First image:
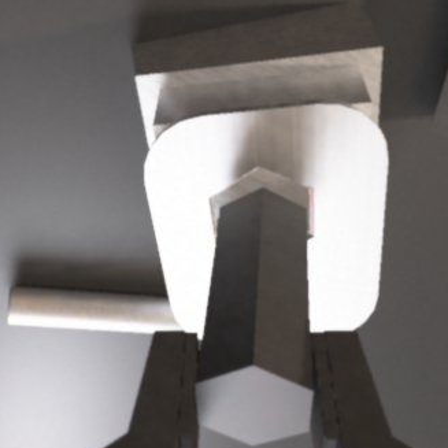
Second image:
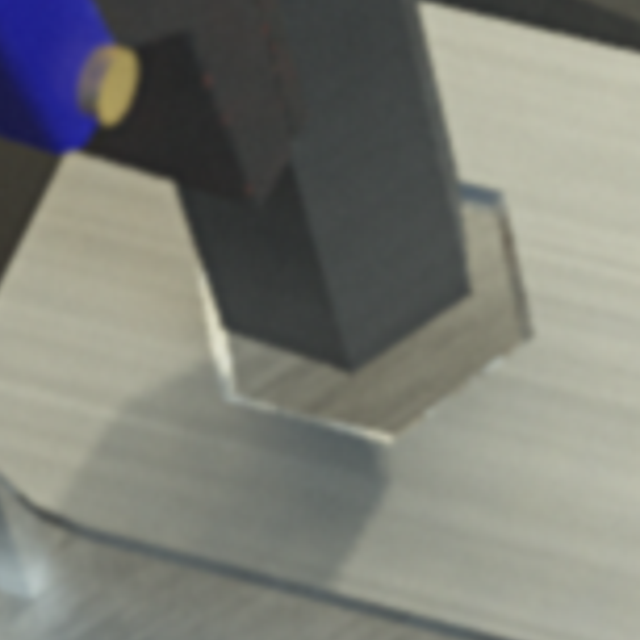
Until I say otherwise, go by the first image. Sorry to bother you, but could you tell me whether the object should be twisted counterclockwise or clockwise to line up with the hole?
Counterclockwise
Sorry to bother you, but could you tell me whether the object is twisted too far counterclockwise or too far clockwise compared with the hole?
Clockwise
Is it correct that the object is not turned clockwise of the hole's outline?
No
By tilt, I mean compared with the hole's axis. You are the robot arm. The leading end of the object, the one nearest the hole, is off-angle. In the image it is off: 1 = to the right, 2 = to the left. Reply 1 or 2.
1
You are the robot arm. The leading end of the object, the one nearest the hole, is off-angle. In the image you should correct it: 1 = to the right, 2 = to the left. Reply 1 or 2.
2
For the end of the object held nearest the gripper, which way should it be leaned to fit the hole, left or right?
right
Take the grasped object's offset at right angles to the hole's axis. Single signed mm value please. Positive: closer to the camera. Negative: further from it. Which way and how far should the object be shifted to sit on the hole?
-1.2
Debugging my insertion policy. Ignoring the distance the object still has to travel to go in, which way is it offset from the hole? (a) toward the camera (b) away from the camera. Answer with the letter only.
a
